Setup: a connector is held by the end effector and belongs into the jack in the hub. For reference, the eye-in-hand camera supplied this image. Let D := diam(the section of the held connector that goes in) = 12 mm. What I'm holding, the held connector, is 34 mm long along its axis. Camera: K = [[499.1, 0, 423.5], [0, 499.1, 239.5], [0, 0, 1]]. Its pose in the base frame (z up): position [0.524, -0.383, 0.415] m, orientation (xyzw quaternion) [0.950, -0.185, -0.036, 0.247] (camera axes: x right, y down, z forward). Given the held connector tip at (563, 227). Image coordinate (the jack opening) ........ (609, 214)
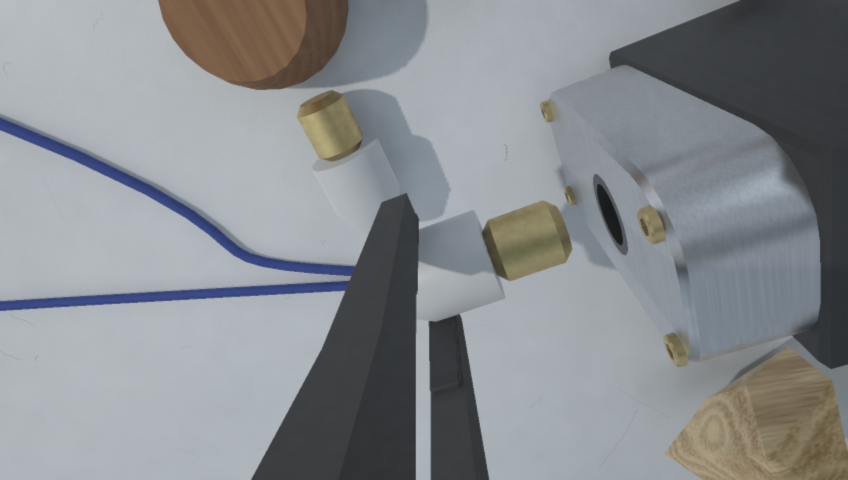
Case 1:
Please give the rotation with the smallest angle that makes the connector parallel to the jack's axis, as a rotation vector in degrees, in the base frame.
[0, 0, 0]

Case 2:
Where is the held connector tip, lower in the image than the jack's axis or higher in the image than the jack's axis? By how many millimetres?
Higher, 0.4 mm

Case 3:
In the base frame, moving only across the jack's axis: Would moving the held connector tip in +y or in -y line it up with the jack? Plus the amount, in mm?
-y, 3.1 mm

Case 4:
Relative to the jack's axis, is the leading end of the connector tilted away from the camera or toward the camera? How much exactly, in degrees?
0°

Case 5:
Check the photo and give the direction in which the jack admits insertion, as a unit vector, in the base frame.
[1.00, 0.00, 0.00]

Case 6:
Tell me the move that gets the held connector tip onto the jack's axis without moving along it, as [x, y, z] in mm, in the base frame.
[0.0, -3.1, -4.2]

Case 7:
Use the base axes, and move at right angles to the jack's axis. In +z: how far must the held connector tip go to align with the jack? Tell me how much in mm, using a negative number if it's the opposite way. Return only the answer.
-4.2

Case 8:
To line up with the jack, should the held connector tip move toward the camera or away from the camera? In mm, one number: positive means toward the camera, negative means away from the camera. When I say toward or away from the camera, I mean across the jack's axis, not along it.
-5.2

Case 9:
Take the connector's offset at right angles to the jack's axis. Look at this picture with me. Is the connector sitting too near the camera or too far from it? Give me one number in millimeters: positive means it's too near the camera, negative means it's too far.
+5.2 mm
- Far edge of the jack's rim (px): (603, 216)
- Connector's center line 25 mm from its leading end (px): (433, 273)
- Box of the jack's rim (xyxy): [597, 183, 623, 245]
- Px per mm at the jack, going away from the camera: 1.1
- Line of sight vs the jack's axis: 79°
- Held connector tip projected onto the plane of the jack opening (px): (614, 210)
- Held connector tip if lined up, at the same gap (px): (561, 231)
